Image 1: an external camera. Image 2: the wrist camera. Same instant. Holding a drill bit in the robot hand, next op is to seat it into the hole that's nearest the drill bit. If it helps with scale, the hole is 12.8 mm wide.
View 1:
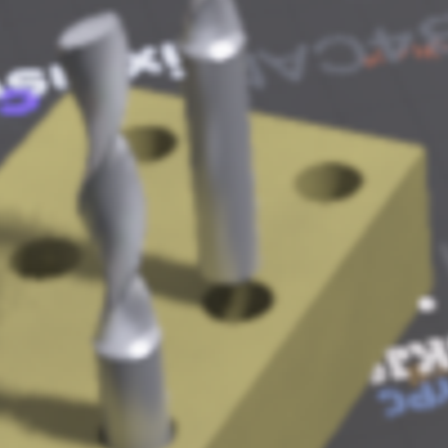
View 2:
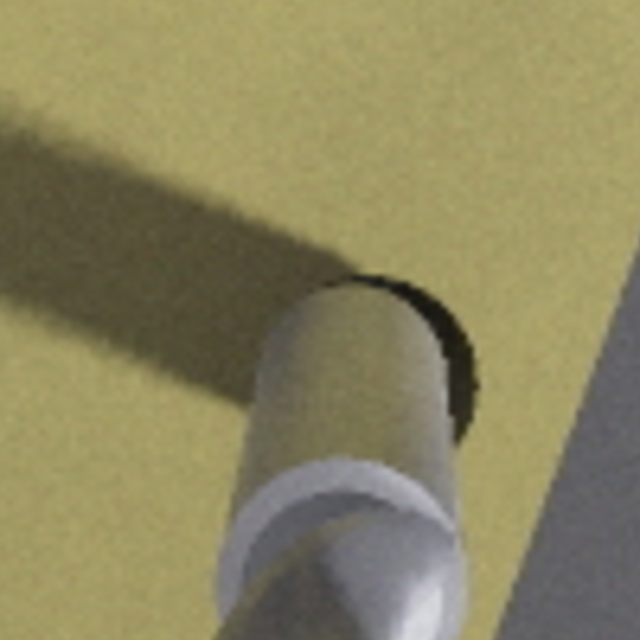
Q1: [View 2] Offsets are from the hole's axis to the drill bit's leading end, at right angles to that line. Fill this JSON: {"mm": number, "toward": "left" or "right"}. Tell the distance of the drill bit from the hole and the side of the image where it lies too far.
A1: {"mm": 1.0, "toward": "left"}

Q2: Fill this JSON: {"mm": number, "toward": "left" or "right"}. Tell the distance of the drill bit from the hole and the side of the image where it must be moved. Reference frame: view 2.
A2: {"mm": 1.0, "toward": "right"}

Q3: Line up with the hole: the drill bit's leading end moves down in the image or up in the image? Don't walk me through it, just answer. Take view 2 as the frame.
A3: Down

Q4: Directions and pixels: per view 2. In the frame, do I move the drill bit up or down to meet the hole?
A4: down

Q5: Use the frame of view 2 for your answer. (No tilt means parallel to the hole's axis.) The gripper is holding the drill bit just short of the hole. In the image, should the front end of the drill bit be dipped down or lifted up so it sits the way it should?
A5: up

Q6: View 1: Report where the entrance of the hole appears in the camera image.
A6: (238, 300)

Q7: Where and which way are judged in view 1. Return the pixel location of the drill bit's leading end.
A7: (230, 270)

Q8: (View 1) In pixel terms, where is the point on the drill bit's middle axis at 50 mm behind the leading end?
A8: (208, 18)

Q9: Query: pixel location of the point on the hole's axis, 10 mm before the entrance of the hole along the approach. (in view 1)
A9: (233, 254)

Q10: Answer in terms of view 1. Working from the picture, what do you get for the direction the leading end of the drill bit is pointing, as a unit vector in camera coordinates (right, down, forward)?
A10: [-0.01, 0.87, 0.50]

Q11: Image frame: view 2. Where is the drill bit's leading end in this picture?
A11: (351, 376)

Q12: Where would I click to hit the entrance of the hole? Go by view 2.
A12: (370, 384)

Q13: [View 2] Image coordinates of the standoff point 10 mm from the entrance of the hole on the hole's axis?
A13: (369, 427)

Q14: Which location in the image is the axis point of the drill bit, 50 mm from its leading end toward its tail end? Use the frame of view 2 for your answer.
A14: (340, 615)

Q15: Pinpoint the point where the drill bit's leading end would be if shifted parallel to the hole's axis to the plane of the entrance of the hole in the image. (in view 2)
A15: (352, 354)

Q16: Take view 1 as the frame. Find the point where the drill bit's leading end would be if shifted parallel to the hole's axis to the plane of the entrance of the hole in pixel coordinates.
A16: (233, 294)
